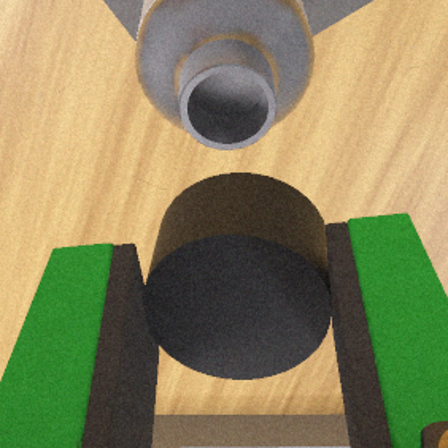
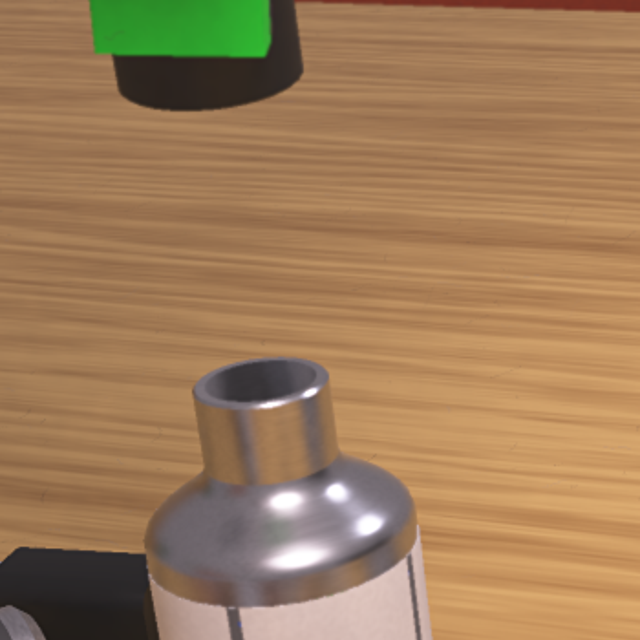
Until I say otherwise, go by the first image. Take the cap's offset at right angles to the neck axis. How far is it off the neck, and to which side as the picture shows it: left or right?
1.1 mm to the right
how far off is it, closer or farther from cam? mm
closer, 0.8 mm
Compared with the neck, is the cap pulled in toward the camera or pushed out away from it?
Pulled in
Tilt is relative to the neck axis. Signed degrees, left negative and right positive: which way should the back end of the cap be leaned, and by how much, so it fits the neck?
+6.1°
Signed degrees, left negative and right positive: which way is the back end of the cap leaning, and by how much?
-6.1°
